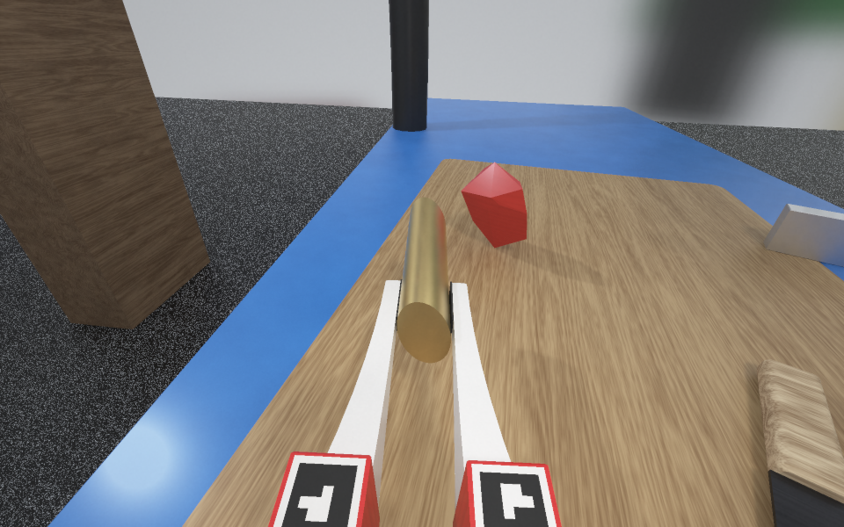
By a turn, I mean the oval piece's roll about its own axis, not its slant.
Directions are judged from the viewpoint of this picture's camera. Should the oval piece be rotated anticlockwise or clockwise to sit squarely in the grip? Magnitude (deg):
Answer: Clockwise, 14°
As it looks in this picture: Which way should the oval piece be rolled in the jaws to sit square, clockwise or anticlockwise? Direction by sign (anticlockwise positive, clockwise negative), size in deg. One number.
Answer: -14
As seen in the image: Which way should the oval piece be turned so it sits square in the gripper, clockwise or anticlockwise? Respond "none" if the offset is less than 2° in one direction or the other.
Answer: Clockwise
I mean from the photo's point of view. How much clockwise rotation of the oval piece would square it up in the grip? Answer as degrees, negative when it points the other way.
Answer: 14
